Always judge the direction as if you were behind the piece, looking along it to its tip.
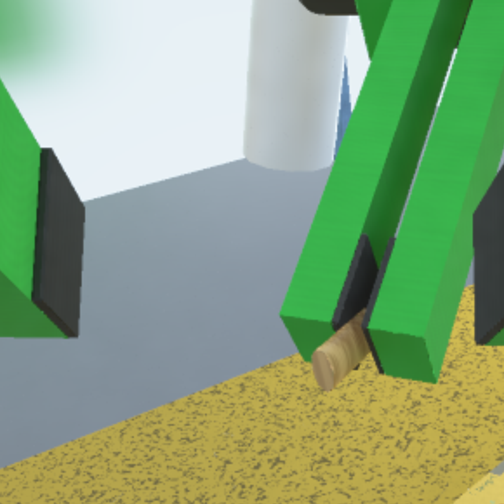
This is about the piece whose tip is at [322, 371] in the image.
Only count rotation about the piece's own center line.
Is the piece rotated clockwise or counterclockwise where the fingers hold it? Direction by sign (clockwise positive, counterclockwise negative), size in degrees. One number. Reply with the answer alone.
18
